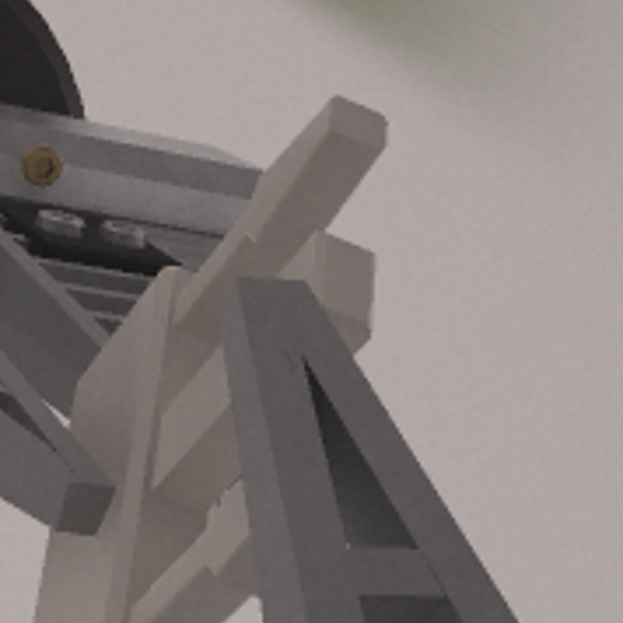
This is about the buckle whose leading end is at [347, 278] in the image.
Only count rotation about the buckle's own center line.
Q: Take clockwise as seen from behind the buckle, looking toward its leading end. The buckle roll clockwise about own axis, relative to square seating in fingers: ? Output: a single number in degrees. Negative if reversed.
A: -16
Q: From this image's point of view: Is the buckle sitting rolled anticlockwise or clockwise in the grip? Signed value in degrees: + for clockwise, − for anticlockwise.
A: 16
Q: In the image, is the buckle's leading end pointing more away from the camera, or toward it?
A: toward
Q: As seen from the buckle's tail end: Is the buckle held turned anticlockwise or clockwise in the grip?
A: anticlockwise
